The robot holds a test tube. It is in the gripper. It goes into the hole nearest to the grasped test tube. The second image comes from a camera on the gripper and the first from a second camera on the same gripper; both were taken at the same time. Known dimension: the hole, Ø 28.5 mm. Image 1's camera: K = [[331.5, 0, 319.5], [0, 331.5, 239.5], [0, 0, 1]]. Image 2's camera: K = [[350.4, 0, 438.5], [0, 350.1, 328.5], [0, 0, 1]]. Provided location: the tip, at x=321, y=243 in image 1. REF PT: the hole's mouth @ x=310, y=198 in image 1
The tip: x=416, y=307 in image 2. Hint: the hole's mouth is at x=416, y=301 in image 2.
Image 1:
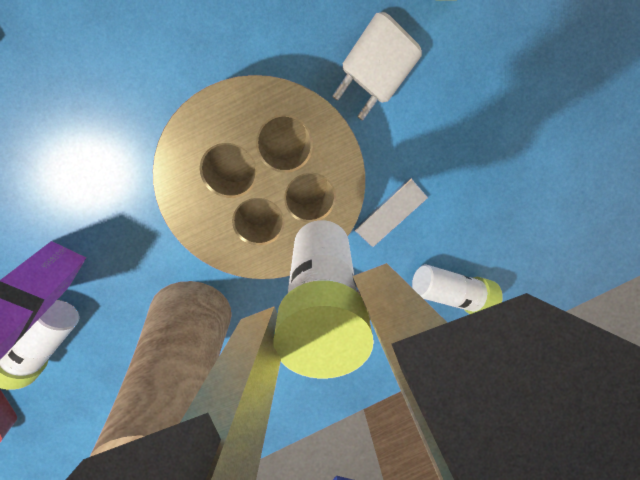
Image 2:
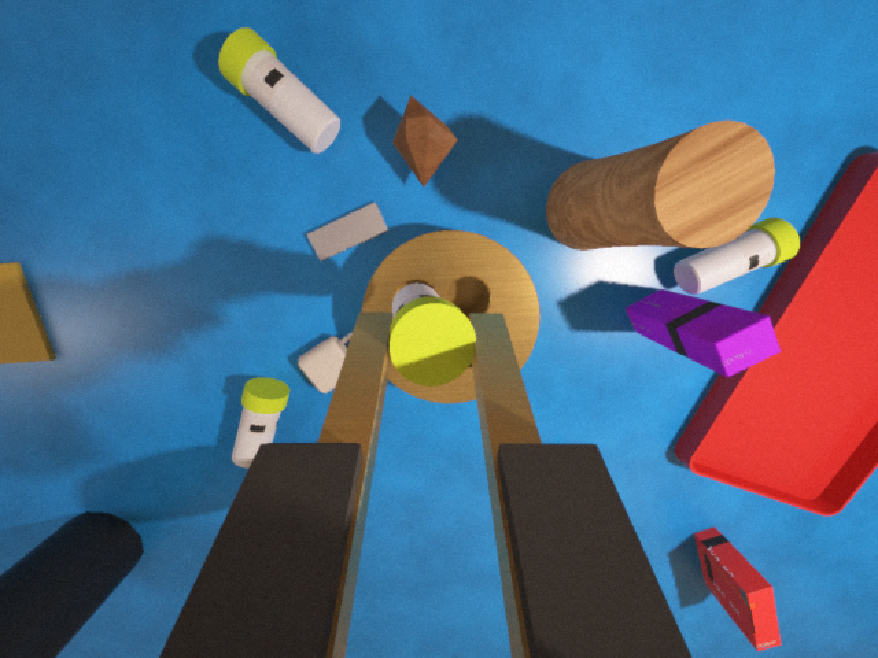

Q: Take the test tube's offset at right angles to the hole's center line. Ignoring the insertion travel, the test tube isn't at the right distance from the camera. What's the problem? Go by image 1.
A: It's too far from the camera.
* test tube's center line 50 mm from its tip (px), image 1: x=322, y=316
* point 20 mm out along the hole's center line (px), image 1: x=314, y=210
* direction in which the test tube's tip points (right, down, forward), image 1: [0.00, -0.48, 0.88]
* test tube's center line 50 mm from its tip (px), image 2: x=429, y=335
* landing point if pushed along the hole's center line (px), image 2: x=419, y=292
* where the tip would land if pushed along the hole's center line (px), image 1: x=310, y=208
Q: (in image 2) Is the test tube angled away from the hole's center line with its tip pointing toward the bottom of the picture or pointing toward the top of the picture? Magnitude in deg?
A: up, 0.6°
